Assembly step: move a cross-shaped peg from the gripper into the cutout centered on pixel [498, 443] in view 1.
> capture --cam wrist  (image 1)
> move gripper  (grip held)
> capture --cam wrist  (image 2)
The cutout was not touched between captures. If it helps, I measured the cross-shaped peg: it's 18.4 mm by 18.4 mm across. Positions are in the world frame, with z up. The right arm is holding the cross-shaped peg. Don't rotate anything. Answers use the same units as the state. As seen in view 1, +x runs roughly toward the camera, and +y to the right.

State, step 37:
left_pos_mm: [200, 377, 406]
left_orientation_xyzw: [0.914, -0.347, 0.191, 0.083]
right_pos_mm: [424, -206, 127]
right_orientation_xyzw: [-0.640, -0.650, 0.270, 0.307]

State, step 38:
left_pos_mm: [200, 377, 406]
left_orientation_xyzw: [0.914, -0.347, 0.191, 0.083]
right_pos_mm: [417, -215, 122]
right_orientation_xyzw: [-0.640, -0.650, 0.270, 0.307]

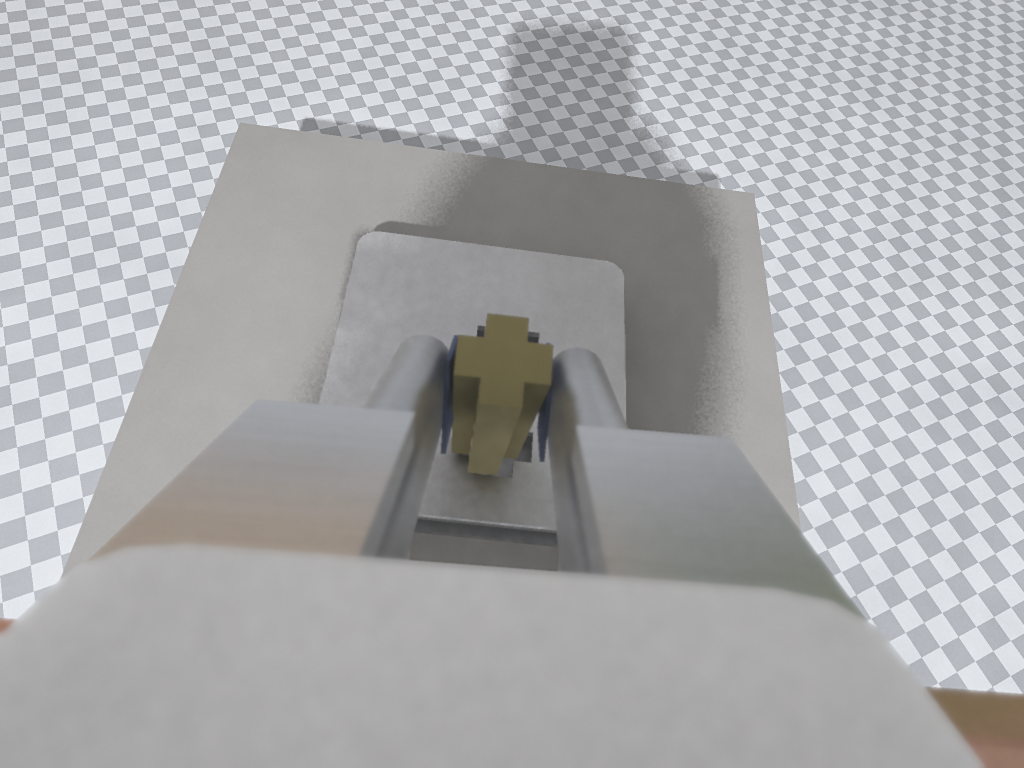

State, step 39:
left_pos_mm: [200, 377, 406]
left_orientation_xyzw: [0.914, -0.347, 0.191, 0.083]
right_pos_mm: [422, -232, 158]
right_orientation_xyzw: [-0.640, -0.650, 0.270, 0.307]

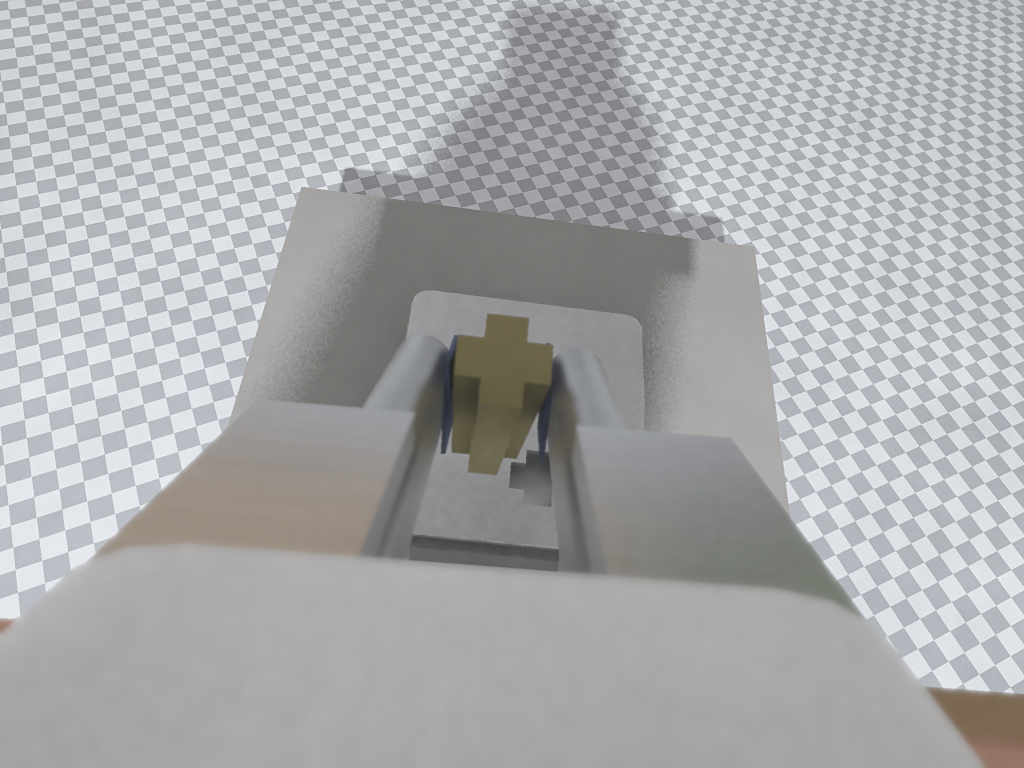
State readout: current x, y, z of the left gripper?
[200, 377, 406]
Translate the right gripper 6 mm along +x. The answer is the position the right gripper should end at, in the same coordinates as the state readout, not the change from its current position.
[428, -232, 158]
